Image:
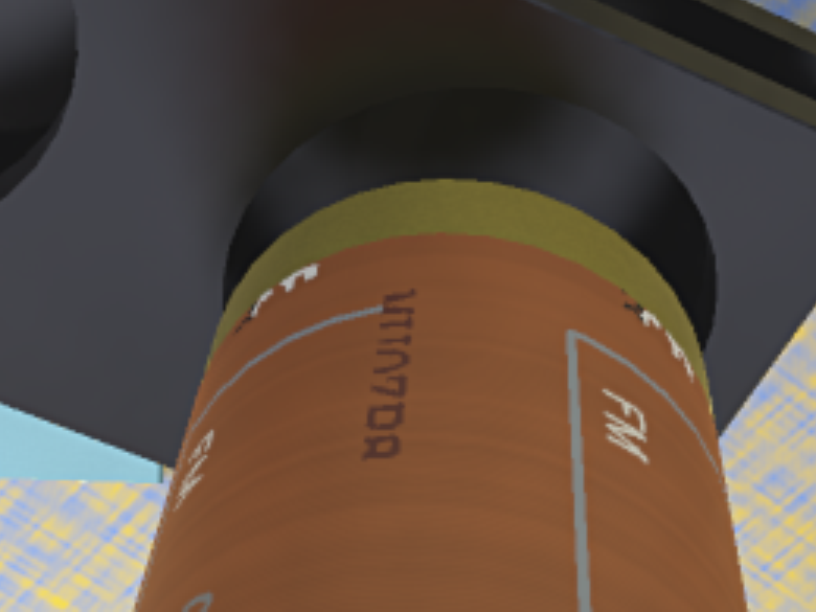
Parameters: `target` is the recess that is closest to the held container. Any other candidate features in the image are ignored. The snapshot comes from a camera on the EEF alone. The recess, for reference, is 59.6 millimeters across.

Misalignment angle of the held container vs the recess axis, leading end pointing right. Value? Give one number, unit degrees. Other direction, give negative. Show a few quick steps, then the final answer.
Leading end at (456, 391)
30 mm back along its center line: (445, 577)
If it were straight, that would be at (469, 597)
The difference has a component of 22.8 px left
At about 10.23 px/mm, that's 22.8 / 10.23 = 2.2 mm
Its rear end leans asin(2.2 / 30) = 4° that way, so its leading end points right
Final answer: 4
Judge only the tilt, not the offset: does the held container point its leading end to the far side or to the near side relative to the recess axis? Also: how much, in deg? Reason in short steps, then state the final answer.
Leading end at (456, 391)
30 mm back along its center line: (445, 577)
If it were straight, that would be at (469, 597)
The difference has a component of 19.7 px to the near side
At about 7.75 px/mm, that's 19.7 / 7.75 = 2.5 mm
Its rear end leans asin(2.5 / 30) = 5° that way, so its leading end points to the far side
Final answer: far side, 5°
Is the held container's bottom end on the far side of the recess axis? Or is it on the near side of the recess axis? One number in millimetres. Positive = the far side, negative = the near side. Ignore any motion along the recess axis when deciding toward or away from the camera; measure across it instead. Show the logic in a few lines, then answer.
Leading end at (456, 391), recess at (469, 302)
Gap along the axis ≈ 12.2 mm
Pushed straight in, it lands at (451, 322)
Its miss has a component of 18.9 px to the far side
Scale that way ≈ 6.79 px/mm
Offset = 18.9 / 6.79 = 2.8 mm
Final answer: 2.8
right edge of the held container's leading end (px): (687, 386)
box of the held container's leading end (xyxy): [229, 188, 685, 577]
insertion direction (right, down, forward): [-0.01, -0.38, 0.92]
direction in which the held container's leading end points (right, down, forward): [0.07, -0.31, 0.95]
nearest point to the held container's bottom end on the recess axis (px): (475, 370)
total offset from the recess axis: 3.6 mm
